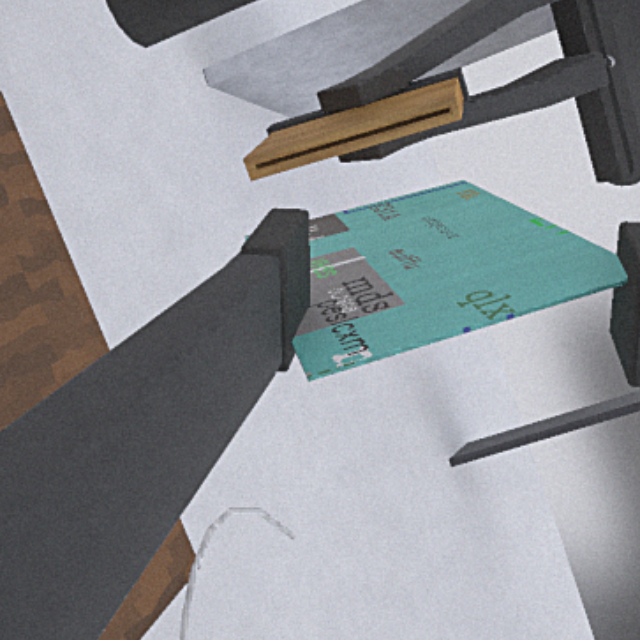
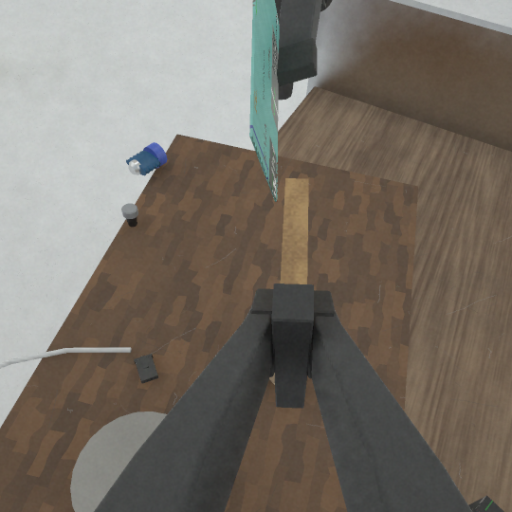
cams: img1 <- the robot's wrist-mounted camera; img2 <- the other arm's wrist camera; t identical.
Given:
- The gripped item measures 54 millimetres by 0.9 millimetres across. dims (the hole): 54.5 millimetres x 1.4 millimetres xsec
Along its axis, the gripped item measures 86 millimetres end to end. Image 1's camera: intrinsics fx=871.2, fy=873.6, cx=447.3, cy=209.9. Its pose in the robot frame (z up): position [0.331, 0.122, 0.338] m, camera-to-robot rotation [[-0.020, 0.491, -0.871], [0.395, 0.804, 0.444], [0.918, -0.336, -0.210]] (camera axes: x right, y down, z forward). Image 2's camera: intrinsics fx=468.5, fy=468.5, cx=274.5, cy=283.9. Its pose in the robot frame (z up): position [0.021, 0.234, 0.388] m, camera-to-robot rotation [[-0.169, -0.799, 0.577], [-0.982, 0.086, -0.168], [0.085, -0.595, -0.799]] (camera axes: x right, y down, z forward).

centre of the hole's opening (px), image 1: (351, 139)
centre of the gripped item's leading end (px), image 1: (357, 208)
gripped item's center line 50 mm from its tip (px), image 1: (418, 261)
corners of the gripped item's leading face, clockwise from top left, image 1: (250, 234), (458, 180), (458, 184), (251, 238)
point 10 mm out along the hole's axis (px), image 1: (345, 147)
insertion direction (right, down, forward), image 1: [0.03, -0.28, 0.96]
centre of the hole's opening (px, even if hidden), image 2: (295, 243)
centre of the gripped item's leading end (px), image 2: (265, 174)
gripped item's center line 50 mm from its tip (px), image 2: (267, 53)
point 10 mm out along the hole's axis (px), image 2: (295, 220)
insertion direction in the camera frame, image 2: [-0.05, 0.84, -0.53]
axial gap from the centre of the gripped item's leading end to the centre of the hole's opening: 2.95 cm
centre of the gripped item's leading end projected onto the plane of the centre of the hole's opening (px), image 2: (260, 238)
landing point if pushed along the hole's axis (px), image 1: (371, 177)
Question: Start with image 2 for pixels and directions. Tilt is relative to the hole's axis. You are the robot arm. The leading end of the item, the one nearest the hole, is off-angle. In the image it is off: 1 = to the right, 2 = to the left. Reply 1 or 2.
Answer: 1
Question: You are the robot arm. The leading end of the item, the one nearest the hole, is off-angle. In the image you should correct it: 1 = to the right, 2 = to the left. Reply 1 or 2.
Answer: 2
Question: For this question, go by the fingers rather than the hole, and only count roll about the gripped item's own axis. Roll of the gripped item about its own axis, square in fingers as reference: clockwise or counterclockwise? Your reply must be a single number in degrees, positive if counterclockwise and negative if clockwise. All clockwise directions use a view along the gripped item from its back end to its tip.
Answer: +13
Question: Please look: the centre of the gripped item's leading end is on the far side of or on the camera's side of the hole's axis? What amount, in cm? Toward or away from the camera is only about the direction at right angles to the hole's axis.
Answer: camera's side, 0.15 cm
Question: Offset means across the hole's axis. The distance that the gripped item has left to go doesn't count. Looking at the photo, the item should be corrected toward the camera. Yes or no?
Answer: No
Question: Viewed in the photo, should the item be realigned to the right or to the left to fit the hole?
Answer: Right
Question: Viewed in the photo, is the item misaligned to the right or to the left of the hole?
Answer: Left
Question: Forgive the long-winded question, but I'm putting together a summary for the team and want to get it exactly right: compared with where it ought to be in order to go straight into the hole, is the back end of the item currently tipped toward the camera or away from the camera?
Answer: Toward
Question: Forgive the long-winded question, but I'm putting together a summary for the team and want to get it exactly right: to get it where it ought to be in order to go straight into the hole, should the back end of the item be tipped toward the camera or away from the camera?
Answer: Away
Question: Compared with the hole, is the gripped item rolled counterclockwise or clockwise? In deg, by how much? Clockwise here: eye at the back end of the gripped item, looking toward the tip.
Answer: clockwise, 7°
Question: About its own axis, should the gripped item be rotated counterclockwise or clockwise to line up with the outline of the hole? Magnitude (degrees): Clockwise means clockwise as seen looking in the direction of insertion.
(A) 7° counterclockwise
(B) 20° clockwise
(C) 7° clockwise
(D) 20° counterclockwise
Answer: A
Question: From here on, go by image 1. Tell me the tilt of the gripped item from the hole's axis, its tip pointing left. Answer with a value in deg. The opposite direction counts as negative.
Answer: +20
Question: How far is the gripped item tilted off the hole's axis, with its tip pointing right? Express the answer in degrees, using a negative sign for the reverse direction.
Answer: -20
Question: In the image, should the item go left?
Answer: Yes
